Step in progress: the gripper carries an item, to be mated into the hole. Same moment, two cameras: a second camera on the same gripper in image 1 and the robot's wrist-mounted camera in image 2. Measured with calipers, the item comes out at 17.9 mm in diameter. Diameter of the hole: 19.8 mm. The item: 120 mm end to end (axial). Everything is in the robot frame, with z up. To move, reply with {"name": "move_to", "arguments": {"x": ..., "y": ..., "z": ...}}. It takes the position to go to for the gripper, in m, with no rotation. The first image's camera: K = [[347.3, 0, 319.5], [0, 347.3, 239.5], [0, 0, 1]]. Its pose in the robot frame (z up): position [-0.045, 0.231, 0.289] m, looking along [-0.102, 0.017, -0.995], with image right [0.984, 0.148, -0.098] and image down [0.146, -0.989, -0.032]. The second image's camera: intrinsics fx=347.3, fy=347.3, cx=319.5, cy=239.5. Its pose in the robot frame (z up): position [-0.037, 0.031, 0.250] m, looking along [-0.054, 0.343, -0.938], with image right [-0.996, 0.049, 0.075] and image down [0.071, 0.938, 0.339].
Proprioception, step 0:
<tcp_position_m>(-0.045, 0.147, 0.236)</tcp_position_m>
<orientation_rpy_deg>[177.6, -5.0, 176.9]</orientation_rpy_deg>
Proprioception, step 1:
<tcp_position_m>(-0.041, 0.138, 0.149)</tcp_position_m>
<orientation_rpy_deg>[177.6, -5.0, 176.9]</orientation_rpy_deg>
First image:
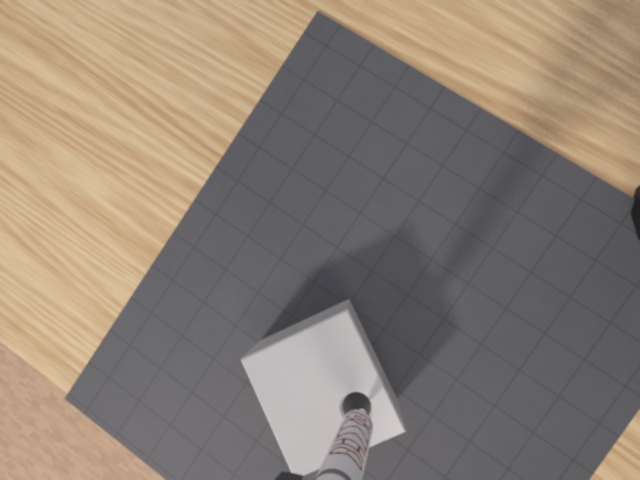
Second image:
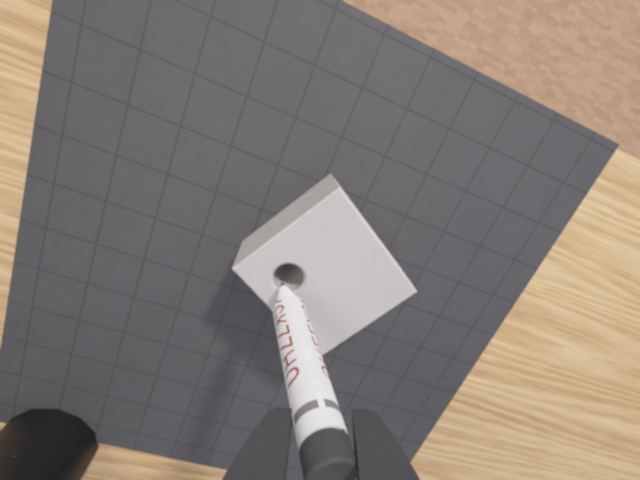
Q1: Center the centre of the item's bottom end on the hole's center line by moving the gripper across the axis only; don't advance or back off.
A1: {"name": "move_to", "arguments": {"x": -0.045, "y": 0.137, "z": 0.149}}
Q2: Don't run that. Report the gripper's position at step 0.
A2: (-0.045, 0.147, 0.236)
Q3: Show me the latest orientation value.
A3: [177.6, -5.0, 176.9]
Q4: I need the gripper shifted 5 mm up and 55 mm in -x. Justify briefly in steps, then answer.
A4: Now at (-0.041, 0.138, 0.149)
Move by (-0.055, 0.000, 0.005)
x: -0.041 - 0.055 = -0.096
y: 0.138 + 0.000 = 0.138
z: 0.149 + 0.005 = 0.154
So: {"name": "move_to", "arguments": {"x": -0.096, "y": 0.138, "z": 0.154}}
